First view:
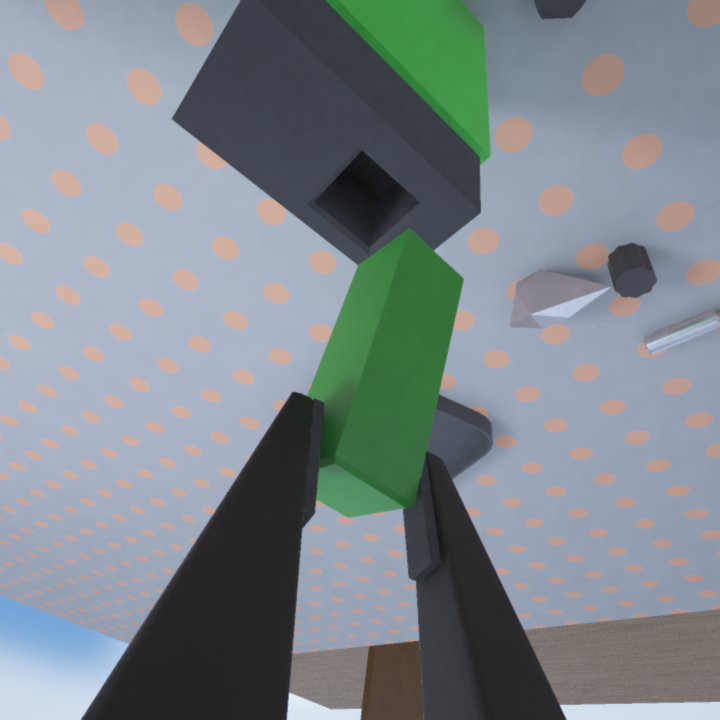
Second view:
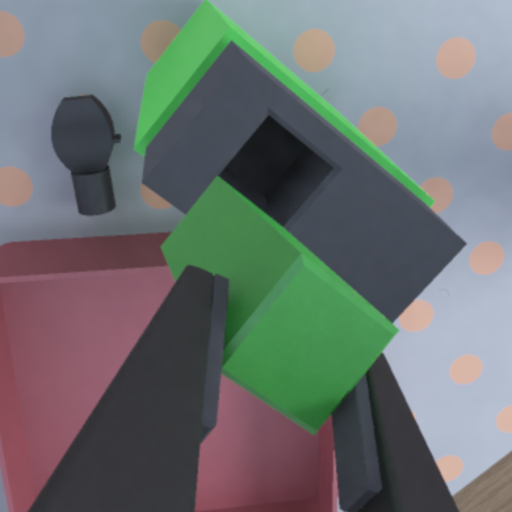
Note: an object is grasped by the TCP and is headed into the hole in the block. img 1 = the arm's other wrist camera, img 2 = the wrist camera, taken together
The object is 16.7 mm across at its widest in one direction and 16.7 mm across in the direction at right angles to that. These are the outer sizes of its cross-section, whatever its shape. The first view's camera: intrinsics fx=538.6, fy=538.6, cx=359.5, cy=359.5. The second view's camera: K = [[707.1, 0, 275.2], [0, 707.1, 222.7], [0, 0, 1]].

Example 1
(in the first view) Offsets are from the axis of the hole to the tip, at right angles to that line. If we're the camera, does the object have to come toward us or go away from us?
away from us
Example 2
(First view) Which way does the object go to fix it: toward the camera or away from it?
Away from the camera, 4 mm.
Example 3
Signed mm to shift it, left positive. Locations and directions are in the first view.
14 mm
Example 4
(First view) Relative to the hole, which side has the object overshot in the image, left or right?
Right
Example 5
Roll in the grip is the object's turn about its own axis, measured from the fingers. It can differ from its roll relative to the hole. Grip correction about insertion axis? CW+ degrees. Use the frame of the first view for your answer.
-12°
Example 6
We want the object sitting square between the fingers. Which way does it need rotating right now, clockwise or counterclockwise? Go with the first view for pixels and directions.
It needs rotating counterclockwise, by 12°.
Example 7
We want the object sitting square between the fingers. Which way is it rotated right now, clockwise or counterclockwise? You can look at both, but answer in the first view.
Right now it's rotated clockwise, by 12°.
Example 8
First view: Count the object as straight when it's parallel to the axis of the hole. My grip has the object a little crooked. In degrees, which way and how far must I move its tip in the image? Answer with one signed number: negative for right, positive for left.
6°
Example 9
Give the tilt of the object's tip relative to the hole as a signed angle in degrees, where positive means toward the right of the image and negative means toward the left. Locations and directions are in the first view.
+6°
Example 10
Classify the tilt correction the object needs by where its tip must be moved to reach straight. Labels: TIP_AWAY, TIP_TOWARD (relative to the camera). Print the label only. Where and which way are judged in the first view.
TIP_AWAY
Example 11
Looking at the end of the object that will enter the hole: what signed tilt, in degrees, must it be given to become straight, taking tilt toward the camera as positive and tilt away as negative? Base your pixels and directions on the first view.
-7°
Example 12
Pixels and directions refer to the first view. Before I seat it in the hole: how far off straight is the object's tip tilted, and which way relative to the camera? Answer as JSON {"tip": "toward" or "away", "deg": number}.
{"tip": "toward", "deg": 7}
